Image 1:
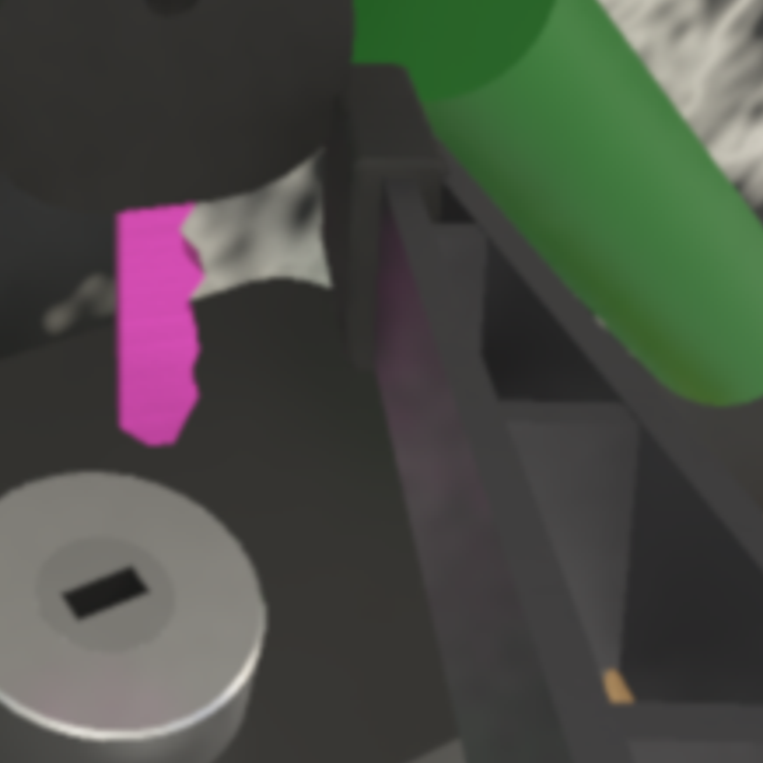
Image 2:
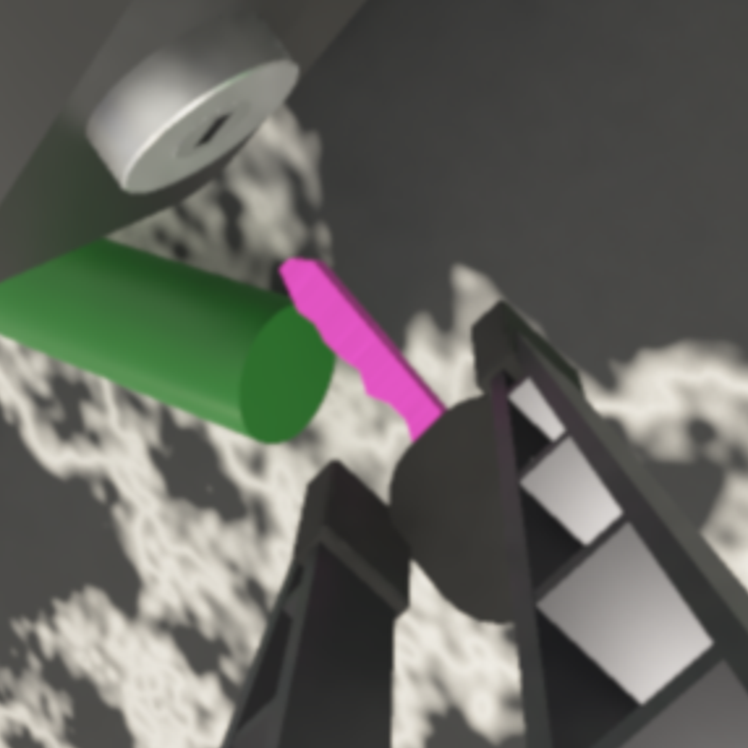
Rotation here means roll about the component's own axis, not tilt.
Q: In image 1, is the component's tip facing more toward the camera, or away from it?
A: away
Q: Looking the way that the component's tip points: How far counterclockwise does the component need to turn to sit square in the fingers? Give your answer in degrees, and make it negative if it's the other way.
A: -10
